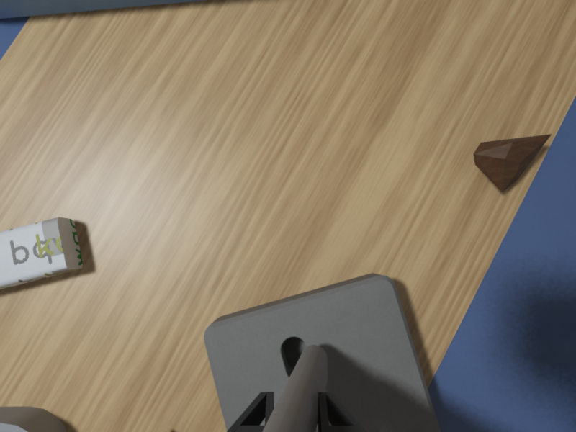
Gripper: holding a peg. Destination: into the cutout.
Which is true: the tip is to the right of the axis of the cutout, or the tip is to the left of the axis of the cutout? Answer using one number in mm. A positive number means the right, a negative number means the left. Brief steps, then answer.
Tip at [314, 368], cutout at [296, 359]
Gap along the axis ≈ 8.8 mm
Pushed straight in, it lands at [312, 361]
Its miss has a component of 15.7 px to the right
Scale that way ≈ 2.54 px/mm
Offset = 15.7 / 2.54 = 6.2 mm
So: 6.2
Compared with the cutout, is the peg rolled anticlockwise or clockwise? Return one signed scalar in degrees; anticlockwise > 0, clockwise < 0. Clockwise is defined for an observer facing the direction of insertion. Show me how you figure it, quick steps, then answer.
Across its tip, its midline runs from [301, 367] to [327, 368]
Matched to the cutout, that would run from [301, 370] to [326, 365]
So it's rolled about 16° clockwise
So: -16
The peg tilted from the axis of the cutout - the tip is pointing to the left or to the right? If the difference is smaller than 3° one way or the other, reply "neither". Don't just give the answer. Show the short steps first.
Tip at [314, 368]
30 mm back along its center line: [301, 404]
If it were straight, that would be at [321, 398]
The difference has a component of 20.5 px to the left
At about 3.44 px/mm, that's 20.5 / 3.44 = 6.0 mm
Its tail end leans asin(6.0 / 30) = 12° that way, so its tip points to the right
So: right
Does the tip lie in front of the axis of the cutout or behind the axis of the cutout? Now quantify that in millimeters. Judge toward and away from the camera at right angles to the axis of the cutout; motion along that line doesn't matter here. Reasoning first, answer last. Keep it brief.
Tip at [314, 368], cutout at [296, 359]
Gap along the axis ≈ 8.8 mm
Pushed straight in, it lands at [312, 361]
Its miss has a component of 4.8 px away from the viewer
Scale that way ≈ 2.63 px/mm
Offset = 4.8 / 2.63 = 1.8 mm
So: behind, 1.8 mm
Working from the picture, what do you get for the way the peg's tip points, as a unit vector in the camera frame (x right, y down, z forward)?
[0.19, 0.05, 0.98]
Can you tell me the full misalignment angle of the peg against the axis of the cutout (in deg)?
12°
